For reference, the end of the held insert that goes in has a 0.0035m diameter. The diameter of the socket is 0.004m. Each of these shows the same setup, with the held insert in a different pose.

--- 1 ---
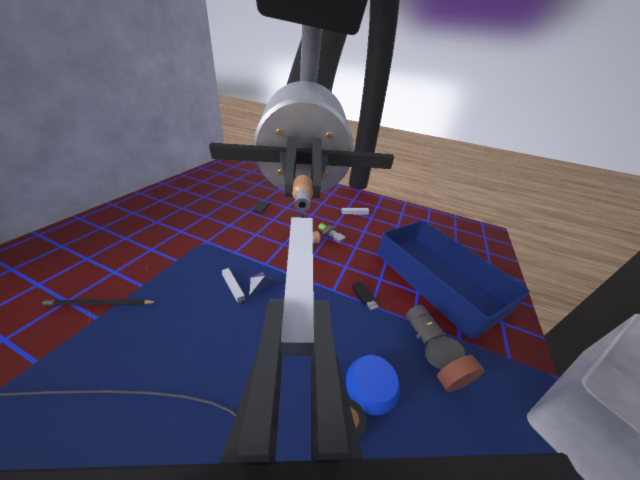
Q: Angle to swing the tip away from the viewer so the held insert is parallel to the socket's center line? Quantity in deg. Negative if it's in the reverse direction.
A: 0
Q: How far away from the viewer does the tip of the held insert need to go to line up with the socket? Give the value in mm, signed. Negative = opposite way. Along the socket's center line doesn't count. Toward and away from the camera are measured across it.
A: 0.0
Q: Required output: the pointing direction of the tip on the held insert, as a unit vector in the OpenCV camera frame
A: [-0.03, -0.68, 0.73]

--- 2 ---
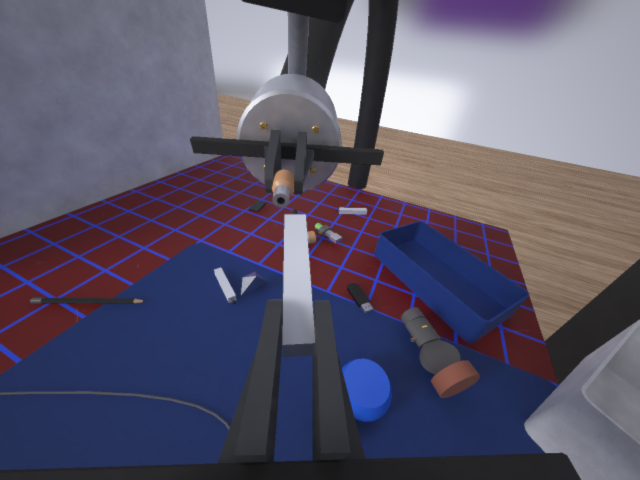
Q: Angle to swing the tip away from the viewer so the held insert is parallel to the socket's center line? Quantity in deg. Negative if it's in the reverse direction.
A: 2
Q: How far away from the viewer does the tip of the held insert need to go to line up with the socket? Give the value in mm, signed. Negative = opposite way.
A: -1.8
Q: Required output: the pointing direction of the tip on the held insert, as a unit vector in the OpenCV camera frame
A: [-0.09, -0.72, 0.69]

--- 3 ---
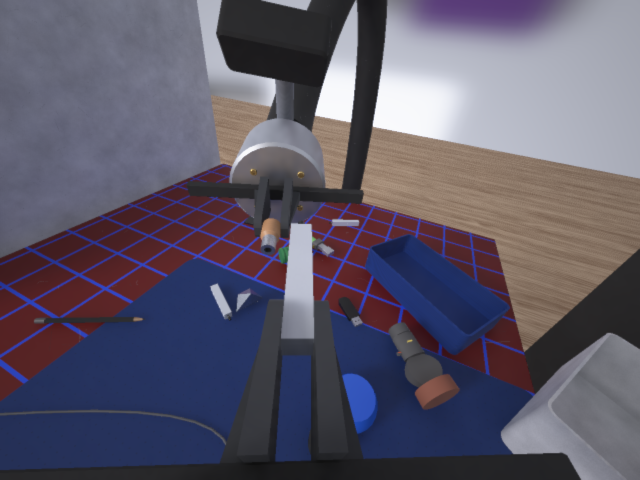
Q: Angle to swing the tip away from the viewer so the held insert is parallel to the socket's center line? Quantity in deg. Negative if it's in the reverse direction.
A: -5
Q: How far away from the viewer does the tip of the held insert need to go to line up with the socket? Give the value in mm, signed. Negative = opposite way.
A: 22.9
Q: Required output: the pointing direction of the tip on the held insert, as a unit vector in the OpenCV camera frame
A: [-0.04, -0.62, 0.79]

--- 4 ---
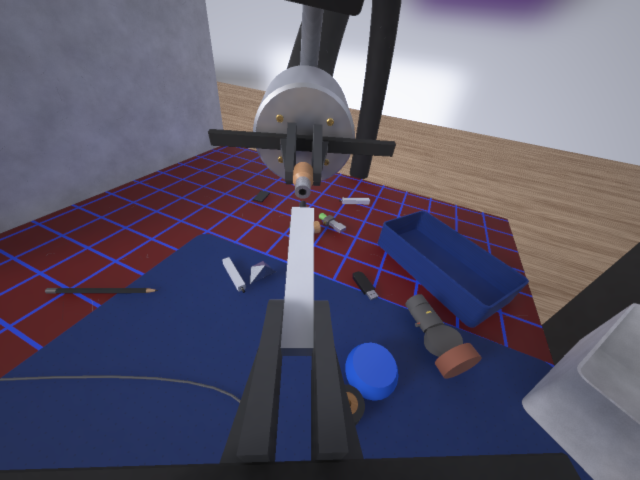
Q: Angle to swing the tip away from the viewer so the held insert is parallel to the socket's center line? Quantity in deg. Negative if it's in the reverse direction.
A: 7
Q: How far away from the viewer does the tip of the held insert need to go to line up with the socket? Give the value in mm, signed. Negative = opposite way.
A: 3.2
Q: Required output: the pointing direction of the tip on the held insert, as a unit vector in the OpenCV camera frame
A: [-0.01, -0.79, 0.61]

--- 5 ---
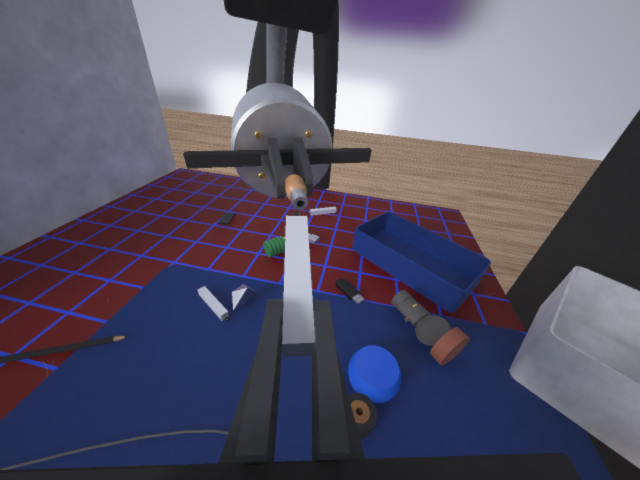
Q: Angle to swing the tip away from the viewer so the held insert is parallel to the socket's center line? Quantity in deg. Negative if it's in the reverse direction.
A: 1
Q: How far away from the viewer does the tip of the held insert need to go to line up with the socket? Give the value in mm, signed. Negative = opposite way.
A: 0.8
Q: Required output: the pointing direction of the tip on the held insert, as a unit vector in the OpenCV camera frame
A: [-0.08, -0.70, 0.71]

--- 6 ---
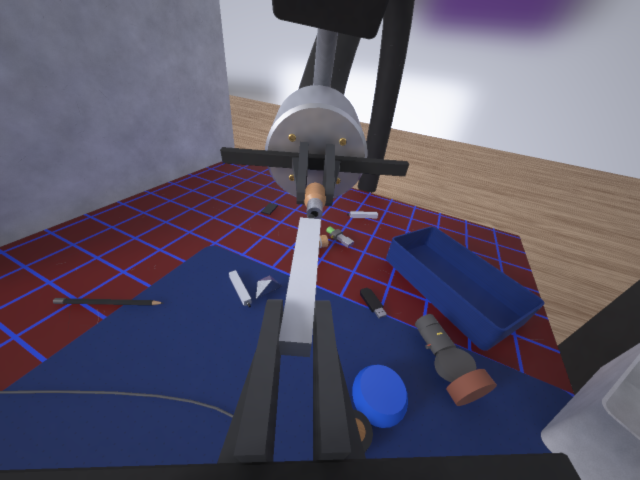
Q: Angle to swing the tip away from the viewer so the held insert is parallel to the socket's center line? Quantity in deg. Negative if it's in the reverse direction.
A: 0
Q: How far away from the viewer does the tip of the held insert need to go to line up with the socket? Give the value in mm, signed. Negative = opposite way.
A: 0.5
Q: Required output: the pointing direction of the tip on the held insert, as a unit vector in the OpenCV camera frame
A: [0.05, -0.68, 0.74]

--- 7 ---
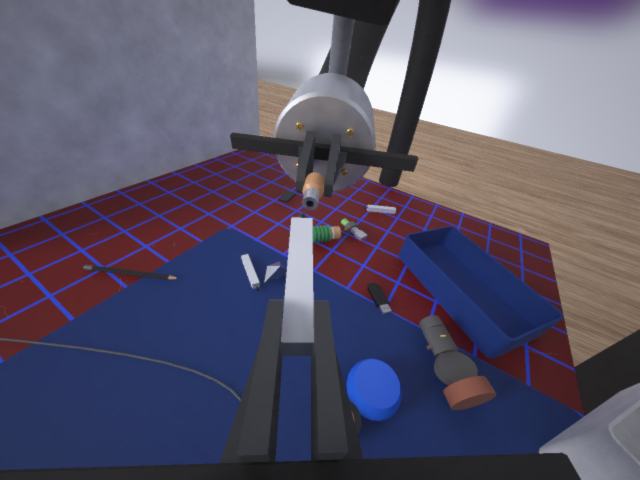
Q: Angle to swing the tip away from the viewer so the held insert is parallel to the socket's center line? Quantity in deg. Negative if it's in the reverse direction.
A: -4
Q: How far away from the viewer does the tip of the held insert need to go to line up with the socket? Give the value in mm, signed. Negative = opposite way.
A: -2.5
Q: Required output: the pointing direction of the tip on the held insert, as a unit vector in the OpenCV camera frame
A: [-0.03, -0.68, 0.73]

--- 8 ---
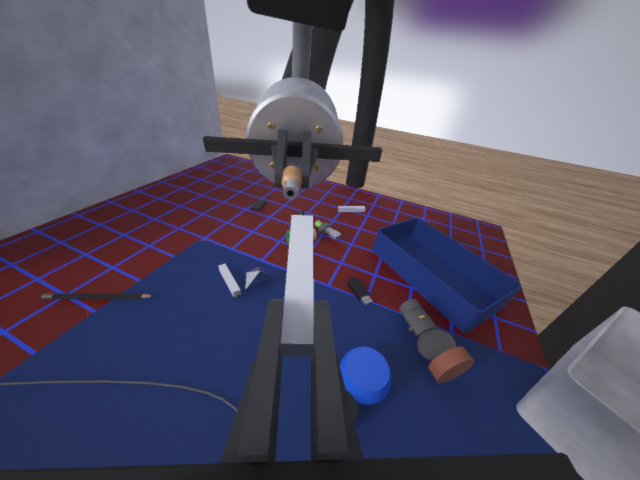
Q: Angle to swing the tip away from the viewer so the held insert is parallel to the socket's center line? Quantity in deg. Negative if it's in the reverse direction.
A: 2
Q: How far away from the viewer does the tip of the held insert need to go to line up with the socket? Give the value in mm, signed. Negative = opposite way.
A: 1.3
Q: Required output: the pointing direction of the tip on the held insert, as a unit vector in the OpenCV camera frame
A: [-0.03, -0.71, 0.70]
